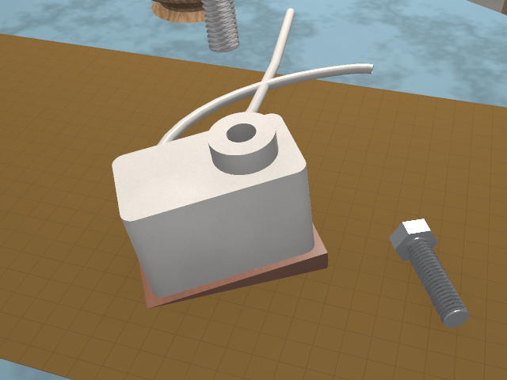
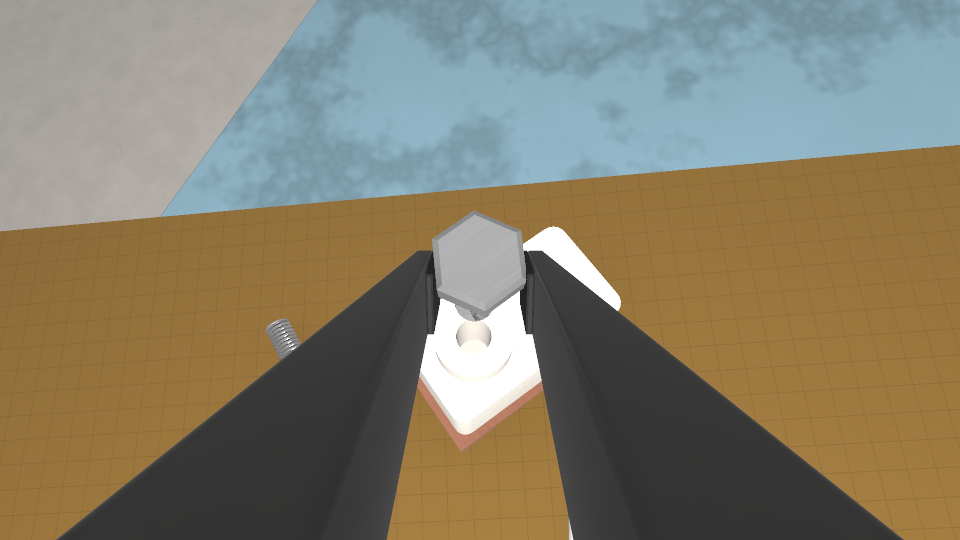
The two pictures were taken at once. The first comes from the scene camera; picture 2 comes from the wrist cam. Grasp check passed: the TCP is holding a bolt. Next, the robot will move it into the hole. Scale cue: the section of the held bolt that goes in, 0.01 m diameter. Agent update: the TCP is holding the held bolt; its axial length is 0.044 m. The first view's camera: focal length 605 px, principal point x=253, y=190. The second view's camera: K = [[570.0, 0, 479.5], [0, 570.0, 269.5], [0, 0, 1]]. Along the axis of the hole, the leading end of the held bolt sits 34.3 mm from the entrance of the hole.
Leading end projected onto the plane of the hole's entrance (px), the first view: x=241, y=132
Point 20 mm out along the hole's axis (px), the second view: x=473, y=317
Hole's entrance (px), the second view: x=473, y=336
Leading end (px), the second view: x=474, y=302
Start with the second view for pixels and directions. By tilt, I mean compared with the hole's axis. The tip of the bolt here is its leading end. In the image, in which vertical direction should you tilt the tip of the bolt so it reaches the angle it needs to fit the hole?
Down
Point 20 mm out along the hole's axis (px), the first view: x=231, y=85
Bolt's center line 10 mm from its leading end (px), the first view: x=220, y=15
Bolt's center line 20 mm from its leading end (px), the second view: x=476, y=285
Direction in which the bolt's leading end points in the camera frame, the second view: [-0.03, 0.23, 0.97]
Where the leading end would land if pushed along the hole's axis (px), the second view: x=474, y=337
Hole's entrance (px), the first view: x=241, y=132
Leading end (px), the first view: x=224, y=46
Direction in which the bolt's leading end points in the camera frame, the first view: [0.11, 0.81, 0.57]
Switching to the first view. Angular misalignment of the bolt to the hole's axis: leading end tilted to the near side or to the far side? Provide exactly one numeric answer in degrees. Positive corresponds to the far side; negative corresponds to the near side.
-8
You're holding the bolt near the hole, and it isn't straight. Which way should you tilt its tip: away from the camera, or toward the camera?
away
